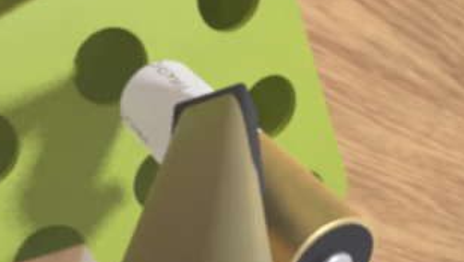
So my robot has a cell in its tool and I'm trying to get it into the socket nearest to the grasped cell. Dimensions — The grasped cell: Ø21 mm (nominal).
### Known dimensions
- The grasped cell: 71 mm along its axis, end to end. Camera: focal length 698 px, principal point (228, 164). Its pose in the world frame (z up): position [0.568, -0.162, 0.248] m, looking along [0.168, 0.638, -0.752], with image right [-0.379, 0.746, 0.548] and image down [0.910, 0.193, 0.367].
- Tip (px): (158, 99)
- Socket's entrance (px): (111, 67)
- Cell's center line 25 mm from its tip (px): (208, 147)
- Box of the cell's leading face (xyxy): [119, 60, 195, 136]
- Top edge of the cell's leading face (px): (159, 60)
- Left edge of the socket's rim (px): (72, 75)
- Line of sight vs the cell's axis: 37°
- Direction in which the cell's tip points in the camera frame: [-0.51, -0.49, 0.71]
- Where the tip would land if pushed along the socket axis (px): (111, 69)

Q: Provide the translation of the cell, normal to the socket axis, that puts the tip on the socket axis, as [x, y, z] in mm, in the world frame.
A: [-0.4, -0.2, 0.0]

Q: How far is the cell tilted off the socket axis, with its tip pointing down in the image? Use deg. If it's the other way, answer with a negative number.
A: -8

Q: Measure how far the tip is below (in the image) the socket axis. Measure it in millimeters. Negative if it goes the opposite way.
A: 0.5

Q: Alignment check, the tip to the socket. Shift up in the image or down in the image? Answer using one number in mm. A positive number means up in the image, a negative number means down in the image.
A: 0.5

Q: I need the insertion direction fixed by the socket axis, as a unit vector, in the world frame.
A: [0.00, 0.00, -1.00]

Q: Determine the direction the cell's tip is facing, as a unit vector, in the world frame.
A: [-0.14, -0.03, -0.99]

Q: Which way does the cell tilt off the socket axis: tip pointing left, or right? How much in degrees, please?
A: 2° right
